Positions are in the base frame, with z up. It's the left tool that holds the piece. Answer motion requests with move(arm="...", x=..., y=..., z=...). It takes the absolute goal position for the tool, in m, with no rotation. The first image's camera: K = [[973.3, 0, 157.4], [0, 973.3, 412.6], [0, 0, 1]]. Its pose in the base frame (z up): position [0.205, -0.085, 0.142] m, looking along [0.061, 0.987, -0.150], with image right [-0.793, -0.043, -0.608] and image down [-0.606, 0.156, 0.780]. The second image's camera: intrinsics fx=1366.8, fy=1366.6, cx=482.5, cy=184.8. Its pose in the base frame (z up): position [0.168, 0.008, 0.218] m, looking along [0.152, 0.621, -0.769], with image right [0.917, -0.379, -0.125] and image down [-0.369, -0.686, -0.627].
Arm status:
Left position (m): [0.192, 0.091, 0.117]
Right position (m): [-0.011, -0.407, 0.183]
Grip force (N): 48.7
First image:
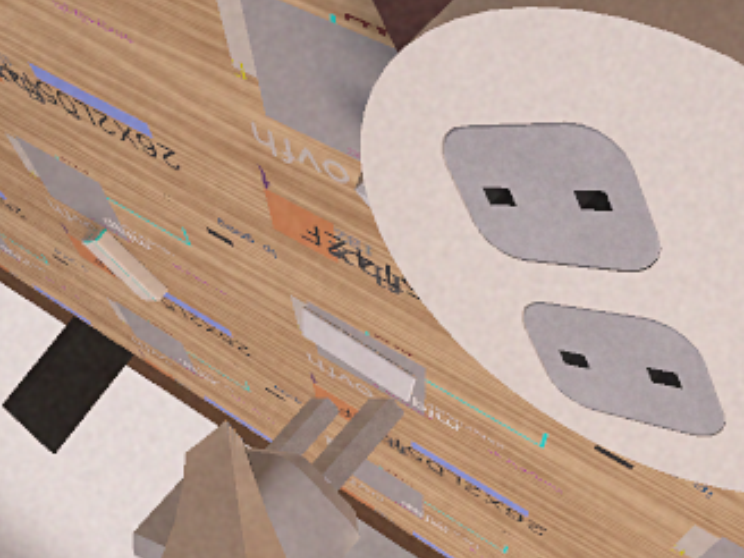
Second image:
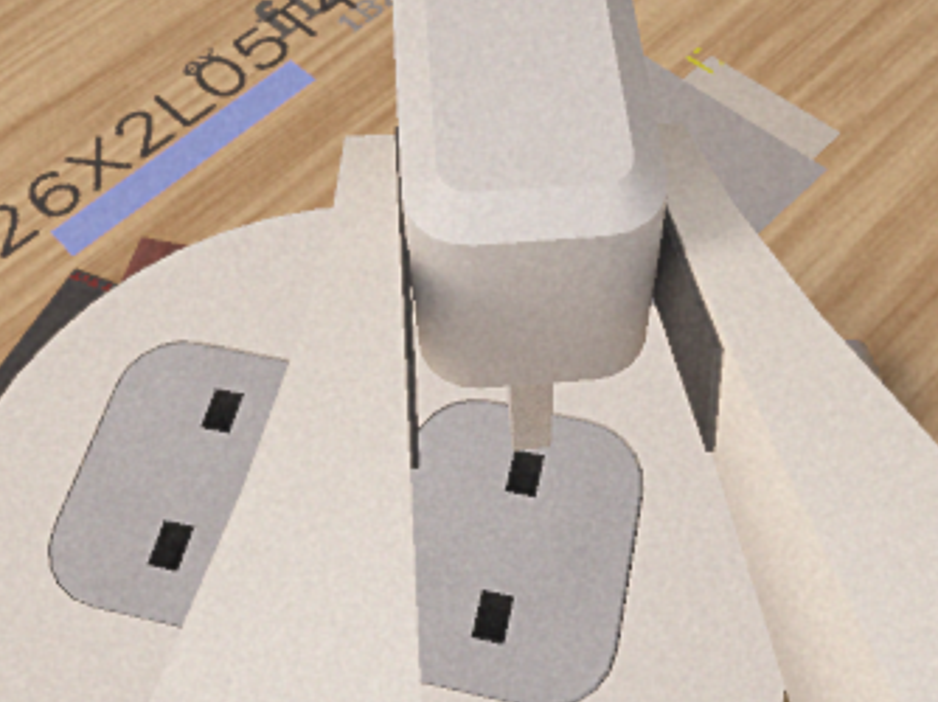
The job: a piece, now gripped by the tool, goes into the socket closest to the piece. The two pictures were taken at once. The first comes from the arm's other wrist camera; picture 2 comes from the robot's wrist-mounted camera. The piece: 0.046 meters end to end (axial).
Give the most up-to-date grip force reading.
48.7 N

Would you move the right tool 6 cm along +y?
move(arm="right", x=-0.011, y=-0.347, z=0.183)

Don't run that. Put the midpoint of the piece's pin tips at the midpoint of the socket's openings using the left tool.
move(arm="left", x=0.186, y=0.096, z=0.060)
